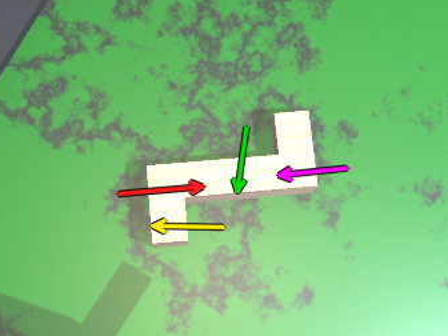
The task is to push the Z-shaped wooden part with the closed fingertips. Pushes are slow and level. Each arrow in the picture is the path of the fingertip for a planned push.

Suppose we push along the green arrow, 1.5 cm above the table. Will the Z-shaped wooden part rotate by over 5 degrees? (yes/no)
yes
